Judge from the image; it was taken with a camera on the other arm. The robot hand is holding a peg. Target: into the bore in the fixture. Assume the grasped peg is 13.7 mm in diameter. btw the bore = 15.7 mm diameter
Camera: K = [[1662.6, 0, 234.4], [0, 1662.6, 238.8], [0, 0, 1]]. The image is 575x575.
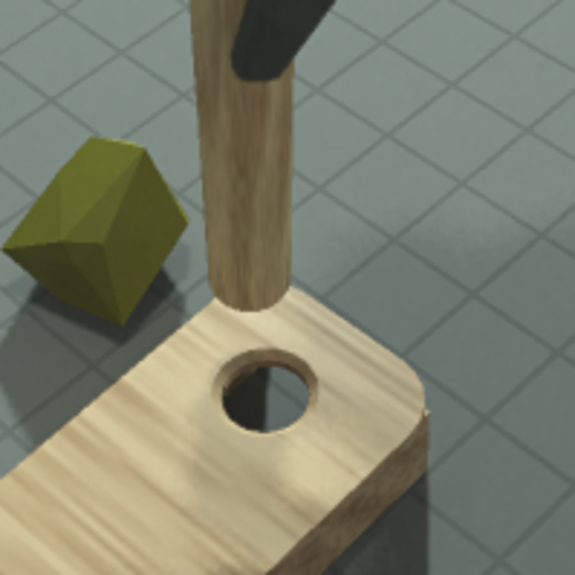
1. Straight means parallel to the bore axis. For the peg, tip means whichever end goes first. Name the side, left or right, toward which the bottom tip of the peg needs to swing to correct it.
right
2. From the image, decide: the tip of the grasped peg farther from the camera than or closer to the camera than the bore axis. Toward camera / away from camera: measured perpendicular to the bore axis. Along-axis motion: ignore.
farther
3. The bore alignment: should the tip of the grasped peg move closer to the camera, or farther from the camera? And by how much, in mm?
closer, 4 mm
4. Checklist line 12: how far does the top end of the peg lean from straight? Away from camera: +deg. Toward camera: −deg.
-10°
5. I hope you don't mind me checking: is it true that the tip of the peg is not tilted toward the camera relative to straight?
Yes
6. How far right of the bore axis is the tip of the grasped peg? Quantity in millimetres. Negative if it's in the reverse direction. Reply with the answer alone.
-1
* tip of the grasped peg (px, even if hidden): [249, 279]
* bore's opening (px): [265, 390]
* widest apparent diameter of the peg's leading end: 70 px
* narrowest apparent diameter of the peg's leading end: 60 px
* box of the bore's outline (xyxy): [220, 355, 309, 427]
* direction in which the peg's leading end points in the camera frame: [0.02, 0.52, 0.85]
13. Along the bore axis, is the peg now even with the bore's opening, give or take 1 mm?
no
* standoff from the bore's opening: 26 mm
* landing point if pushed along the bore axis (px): [259, 373]
